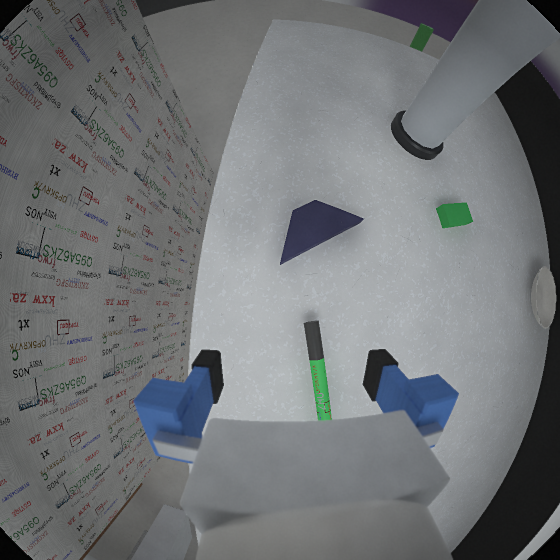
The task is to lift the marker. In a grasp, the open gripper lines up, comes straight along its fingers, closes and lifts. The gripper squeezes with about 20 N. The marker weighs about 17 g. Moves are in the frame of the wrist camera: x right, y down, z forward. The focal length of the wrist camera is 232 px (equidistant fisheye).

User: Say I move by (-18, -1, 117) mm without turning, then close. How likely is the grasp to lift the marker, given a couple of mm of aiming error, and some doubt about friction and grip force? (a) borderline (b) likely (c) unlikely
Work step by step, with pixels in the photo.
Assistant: Open fingertips: (232, 326) and (309, 327)
Their height above the table: 11 mm
Way in: a finger hits the marker at (314, 340).
Answer: c

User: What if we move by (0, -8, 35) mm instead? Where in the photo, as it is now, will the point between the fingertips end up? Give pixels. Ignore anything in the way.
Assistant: (292, 340)

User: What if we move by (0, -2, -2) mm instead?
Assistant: (295, 370)
